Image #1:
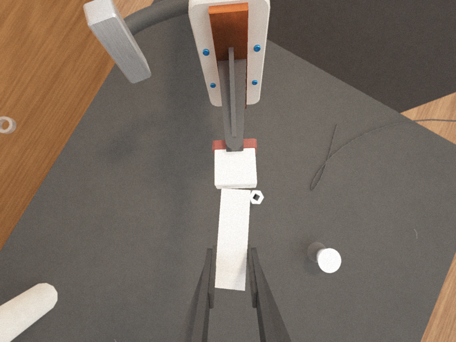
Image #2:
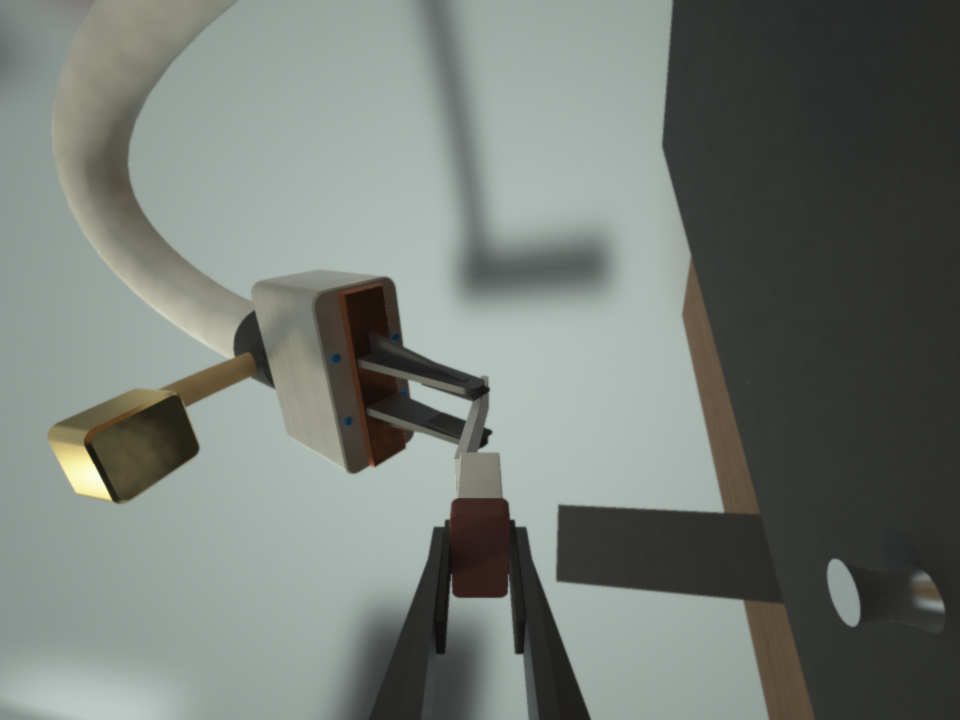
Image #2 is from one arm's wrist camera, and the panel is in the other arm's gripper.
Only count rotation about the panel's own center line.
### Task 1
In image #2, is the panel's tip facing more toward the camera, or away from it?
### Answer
toward
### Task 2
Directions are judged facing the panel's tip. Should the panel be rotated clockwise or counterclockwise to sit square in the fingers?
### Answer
counterclockwise
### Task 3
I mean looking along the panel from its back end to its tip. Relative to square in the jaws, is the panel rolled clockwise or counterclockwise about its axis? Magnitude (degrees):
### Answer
counterclockwise, 4 degrees
